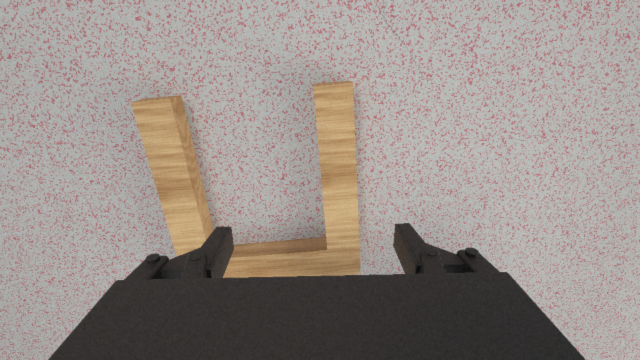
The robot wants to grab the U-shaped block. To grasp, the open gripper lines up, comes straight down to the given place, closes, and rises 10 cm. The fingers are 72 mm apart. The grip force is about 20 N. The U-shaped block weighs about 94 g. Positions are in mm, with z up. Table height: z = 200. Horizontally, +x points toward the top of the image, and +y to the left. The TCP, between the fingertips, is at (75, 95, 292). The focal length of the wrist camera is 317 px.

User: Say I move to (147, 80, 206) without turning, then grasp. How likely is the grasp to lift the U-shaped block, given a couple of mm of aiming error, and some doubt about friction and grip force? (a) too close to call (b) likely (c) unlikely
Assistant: c

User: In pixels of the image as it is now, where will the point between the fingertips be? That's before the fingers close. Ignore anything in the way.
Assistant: (335, 58)

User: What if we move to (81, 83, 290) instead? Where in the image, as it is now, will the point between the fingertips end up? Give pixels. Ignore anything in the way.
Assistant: (340, 221)

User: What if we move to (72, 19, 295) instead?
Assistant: (483, 243)
